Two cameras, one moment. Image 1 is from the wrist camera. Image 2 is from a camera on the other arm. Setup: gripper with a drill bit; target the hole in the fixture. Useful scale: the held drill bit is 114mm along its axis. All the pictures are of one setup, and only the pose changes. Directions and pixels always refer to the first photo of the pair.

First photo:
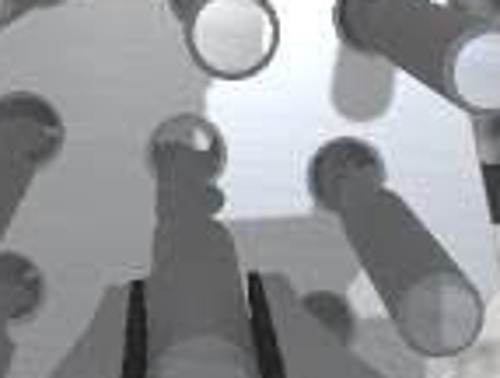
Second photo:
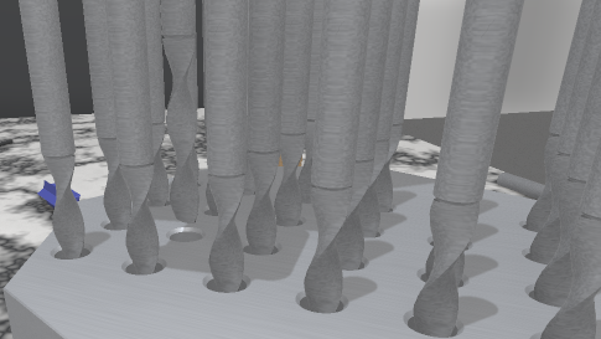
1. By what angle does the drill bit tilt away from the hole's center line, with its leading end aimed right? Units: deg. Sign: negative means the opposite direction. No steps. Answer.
0
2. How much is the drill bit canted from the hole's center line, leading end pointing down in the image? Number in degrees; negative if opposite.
0
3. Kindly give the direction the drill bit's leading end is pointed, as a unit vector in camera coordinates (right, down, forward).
[-0.07, -0.26, 0.96]

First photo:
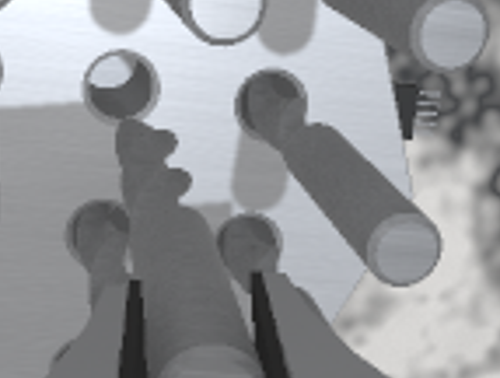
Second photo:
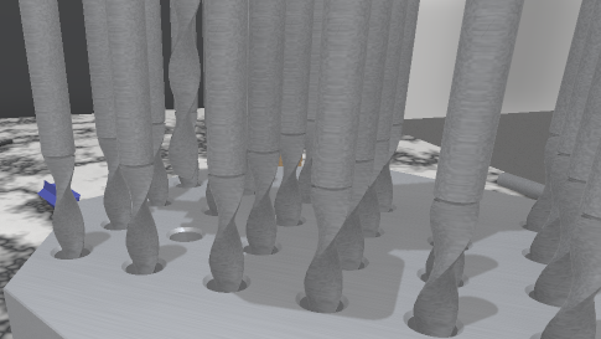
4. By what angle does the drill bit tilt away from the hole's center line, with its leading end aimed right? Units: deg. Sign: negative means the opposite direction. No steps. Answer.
4
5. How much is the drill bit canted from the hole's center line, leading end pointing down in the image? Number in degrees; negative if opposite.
3
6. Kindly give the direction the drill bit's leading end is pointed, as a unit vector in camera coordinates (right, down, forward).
[-0.14, -0.30, 0.94]
